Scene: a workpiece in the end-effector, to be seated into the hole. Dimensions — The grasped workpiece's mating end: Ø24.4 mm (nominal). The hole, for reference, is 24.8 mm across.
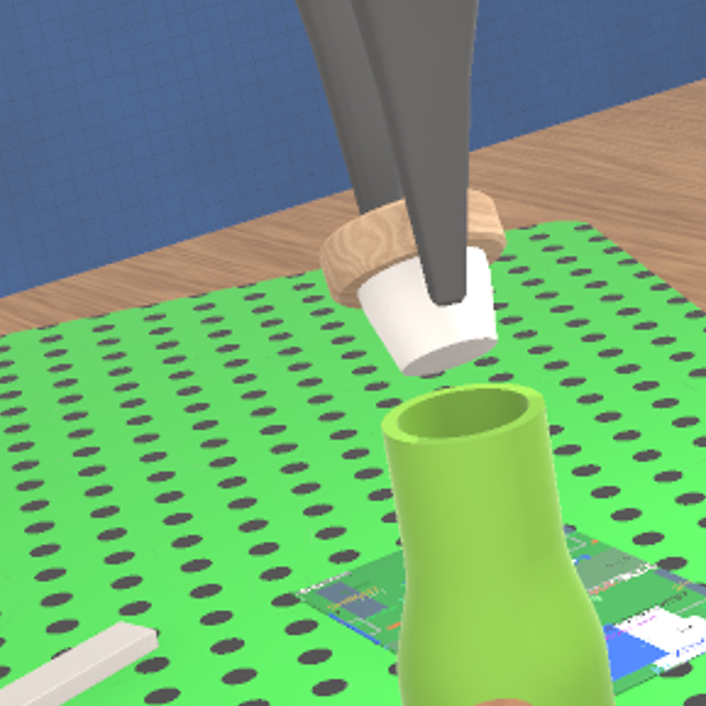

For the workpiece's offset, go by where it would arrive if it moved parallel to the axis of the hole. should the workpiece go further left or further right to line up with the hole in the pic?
further right

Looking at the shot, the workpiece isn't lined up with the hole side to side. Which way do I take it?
Right

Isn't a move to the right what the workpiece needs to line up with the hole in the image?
Yes

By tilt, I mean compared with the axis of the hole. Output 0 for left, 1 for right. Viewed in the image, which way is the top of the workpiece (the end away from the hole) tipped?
0

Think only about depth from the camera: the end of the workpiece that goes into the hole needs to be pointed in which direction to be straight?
Away from the camera

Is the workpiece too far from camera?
Yes

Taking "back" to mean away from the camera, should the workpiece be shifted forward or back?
forward

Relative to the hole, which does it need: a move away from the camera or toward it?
toward
